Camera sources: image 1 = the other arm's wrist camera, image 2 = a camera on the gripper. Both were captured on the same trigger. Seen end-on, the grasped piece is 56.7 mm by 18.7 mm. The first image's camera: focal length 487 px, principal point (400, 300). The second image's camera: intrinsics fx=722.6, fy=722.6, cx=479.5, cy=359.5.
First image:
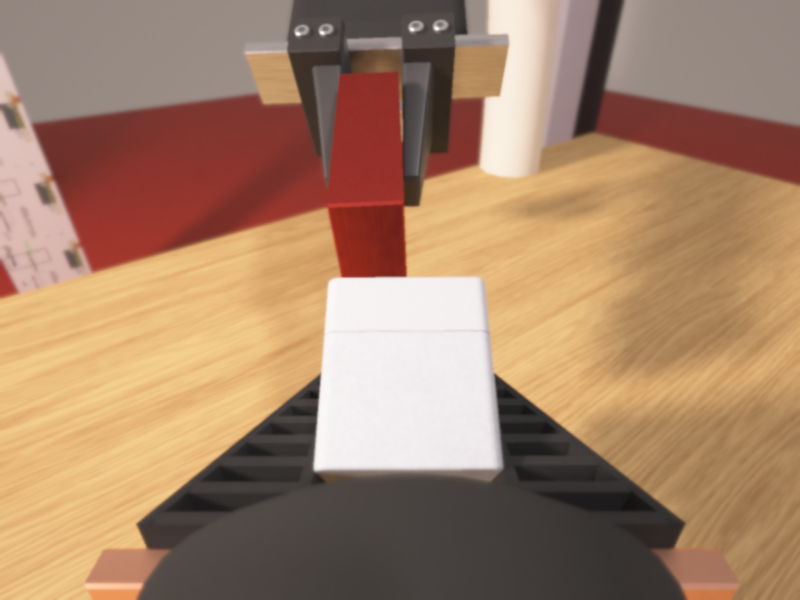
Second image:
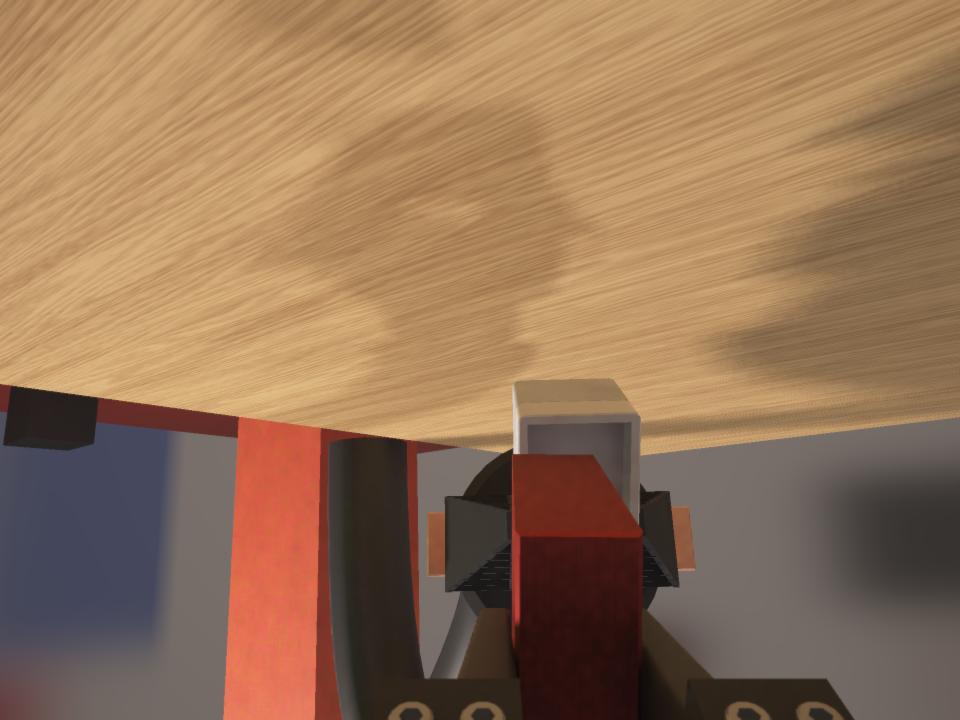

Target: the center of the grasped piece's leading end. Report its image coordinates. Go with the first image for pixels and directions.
(374, 280)

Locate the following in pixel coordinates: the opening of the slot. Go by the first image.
(406, 345)

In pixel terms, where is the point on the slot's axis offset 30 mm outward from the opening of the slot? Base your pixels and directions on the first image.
(406, 249)

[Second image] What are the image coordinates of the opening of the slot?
(579, 540)

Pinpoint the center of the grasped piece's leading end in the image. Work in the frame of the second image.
(552, 573)

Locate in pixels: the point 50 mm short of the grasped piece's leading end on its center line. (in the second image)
(570, 678)

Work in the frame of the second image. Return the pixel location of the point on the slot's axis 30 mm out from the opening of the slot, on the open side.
(596, 602)

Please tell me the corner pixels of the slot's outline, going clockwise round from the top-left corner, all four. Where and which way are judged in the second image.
(527, 424), (631, 422), (627, 647), (530, 649)

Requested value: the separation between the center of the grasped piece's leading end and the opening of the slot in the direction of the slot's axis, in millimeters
21 mm

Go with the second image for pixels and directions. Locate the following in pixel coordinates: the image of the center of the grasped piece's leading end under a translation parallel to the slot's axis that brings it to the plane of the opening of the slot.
(544, 532)

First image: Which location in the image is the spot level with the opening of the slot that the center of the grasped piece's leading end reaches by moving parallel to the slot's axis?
(372, 348)

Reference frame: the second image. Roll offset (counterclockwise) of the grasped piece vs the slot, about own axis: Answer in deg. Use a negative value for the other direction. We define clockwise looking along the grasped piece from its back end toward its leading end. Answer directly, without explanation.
-1

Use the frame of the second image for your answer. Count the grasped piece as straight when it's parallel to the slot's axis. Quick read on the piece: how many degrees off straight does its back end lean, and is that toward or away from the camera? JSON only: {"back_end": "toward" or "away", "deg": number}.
{"back_end": "toward", "deg": 10}

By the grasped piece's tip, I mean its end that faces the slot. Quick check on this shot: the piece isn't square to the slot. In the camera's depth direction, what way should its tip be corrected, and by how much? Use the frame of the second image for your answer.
Toward the camera, 10°

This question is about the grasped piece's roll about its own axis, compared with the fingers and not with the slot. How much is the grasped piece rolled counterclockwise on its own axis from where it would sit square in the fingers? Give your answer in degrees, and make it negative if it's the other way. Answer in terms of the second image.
0

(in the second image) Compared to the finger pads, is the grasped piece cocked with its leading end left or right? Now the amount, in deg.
right, 2°

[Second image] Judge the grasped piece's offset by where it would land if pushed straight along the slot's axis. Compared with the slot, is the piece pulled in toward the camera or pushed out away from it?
Pulled in

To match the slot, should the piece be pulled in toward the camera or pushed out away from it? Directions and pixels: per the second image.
Pushed out

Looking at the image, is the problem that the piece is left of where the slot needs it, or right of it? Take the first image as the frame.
It's left of it.
